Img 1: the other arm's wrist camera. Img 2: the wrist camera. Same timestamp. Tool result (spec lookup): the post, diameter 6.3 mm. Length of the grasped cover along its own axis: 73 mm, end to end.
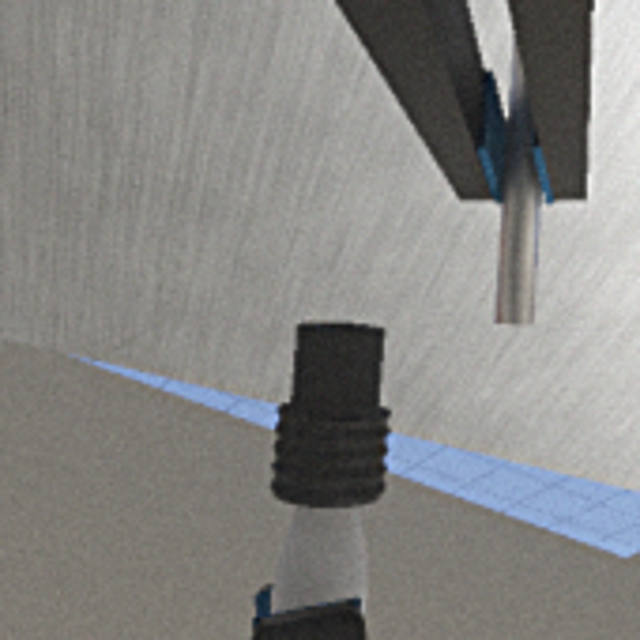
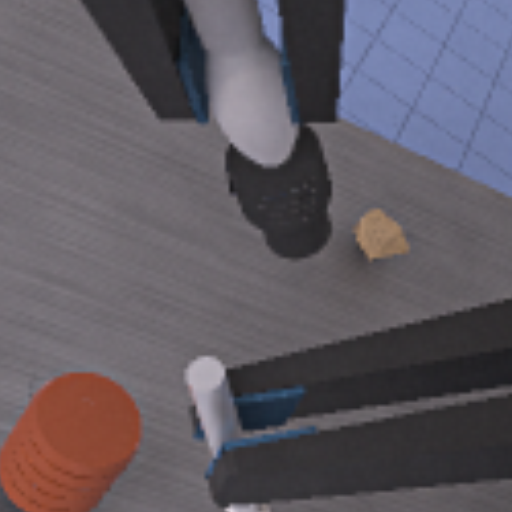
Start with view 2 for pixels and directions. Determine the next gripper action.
Swing the grasped cover's tail end 5.7 deg right, pivoting on its leading end. Move the grasped cover 20.3 mm left and 22.4 mm closer to the camera. Then push it straight on.
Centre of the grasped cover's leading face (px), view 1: x=341, y=326
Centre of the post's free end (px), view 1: x=513, y=324
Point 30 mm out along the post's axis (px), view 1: x=501, y=514
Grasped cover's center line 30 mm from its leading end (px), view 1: x=324, y=537
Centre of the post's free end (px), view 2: x=205, y=374
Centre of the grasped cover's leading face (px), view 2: x=298, y=231
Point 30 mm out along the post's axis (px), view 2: x=176, y=283
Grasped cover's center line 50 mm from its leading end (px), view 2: x=235, y=42
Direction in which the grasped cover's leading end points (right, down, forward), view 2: [0.08, 0.55, 0.83]
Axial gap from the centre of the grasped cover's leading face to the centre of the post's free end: 1.6 mm
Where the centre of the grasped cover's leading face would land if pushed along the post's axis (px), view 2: x=299, y=236
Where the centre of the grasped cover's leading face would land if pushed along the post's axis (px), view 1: x=342, y=314
